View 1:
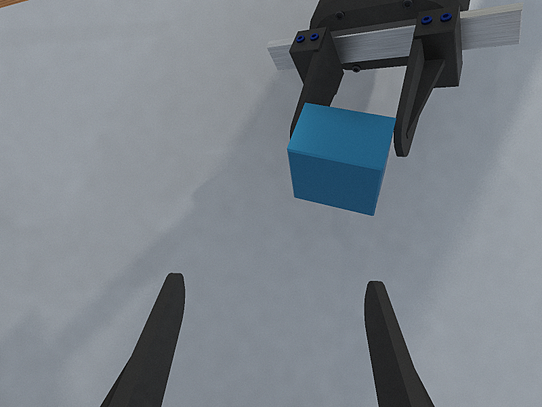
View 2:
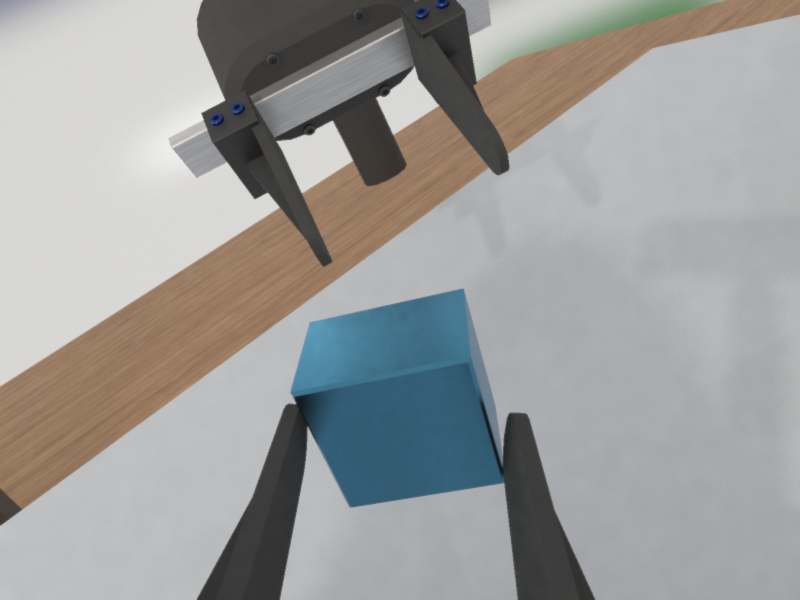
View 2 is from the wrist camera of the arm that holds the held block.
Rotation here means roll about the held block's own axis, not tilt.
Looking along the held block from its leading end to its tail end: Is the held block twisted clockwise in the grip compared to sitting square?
Yes

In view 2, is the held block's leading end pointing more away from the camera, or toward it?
Away
